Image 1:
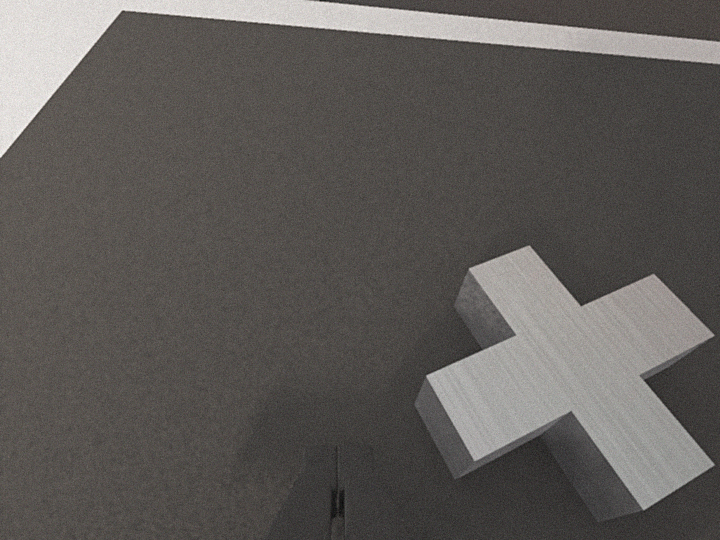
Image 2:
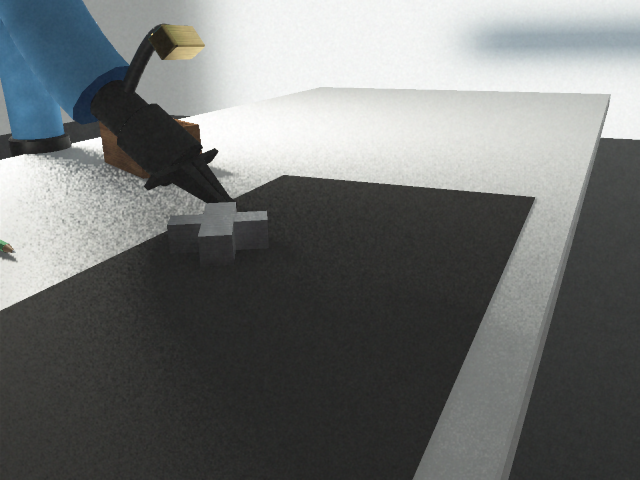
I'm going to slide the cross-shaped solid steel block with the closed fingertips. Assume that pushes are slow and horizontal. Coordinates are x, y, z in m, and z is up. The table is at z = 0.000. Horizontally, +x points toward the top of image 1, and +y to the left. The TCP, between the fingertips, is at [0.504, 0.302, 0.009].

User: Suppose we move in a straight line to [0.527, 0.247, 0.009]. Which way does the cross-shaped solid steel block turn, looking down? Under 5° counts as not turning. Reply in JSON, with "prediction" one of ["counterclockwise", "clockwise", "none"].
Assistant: {"prediction": "none"}

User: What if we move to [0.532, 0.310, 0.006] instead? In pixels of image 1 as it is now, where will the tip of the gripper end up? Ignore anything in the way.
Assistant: [316, 373]
